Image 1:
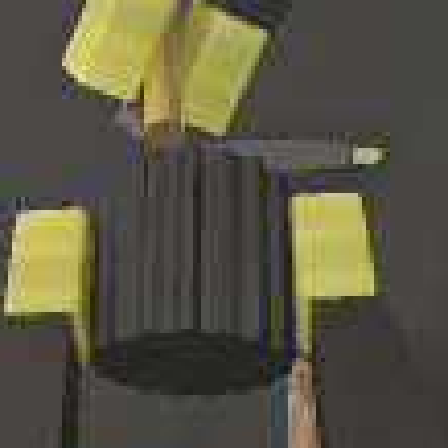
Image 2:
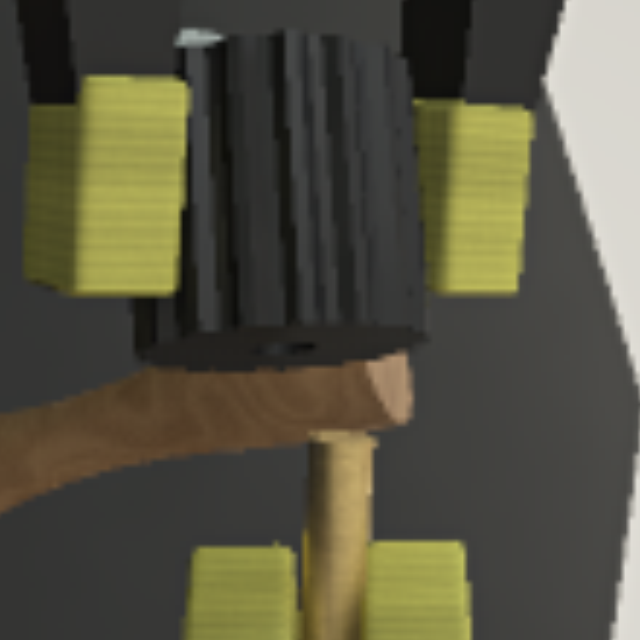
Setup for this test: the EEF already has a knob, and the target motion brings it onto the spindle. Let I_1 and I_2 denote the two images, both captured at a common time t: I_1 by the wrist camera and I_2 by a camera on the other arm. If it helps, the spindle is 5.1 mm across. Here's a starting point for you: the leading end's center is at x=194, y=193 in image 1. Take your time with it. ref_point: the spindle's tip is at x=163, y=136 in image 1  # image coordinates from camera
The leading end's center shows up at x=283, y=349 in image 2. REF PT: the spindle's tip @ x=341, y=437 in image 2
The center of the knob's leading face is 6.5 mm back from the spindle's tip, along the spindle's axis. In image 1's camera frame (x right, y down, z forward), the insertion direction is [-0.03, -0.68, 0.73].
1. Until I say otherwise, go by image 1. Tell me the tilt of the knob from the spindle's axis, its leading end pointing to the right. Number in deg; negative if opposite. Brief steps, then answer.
Leading end at x=194, y=193
20 mm back along its center line: x=191, y=348
If it were straight, that would be at x=197, y=321
The difference has a component of 6.2 px to the left
At about 8.96 px/mm, that's 6.2 / 8.96 = 0.7 mm
Its tail end leans asin(0.7 / 20) = 2° that way, so its leading end points to the right
Final answer: +2
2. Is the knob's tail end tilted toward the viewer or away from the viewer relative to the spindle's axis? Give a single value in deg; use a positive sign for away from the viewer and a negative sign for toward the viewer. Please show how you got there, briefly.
Leading end at x=194, y=193
20 mm back along its center line: x=191, y=348
If it were straight, that would be at x=197, y=321
The difference has a component of 33.7 px away from the viewer
At about 5.54 px/mm, that's 33.7 / 5.54 = 6.1 mm
Its tail end leans asin(6.1 / 20) = 18° that way, so its leading end points toward the viewer
Final answer: +18
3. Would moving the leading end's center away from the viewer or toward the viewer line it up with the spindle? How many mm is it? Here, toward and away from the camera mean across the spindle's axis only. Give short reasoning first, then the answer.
Image 1: leading end at x=194, y=193, spindle at x=163, y=136
Image 2: leading end at x=283, y=349, spindle at x=341, y=437
Let g be the gap along the axis, d the offset away from image 1's camera, and s the offset to the right in image 1
s ≈ 3.7 mm
In image 1 it looks 7.0 mm out along the axis: 0.66 g + 0.75 d - 0.02 s = 7.0
In image 2 it looks 6.6 mm out along the axis: 0.98 g + 0.16 d - 0.09 s = 6.6
Solving: g = 6.5 mm, d = 3.7 mm
Final answer: 3.7 mm toward
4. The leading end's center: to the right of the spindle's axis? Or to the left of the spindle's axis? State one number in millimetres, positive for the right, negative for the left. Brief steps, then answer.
Leading end at x=194, y=193, spindle at x=163, y=136
Gap along the axis ≈ 6.5 mm
Pushed straight on, it lands at x=193, y=157
Its miss has a component of 29.3 px to the right
Scale that way ≈ 8.0 px/mm
Offset = 29.3 / 8.0 = 3.7 mm
Final answer: +3.7
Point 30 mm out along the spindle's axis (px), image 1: x=163, y=325
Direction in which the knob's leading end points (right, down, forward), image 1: [0.01, -0.87, 0.49]
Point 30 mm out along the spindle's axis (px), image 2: x=365, y=52
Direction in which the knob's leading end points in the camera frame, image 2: [0.07, 1.00, -0.04]
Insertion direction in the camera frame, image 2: [-0.06, 0.97, 0.24]
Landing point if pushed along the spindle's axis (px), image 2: x=279, y=430
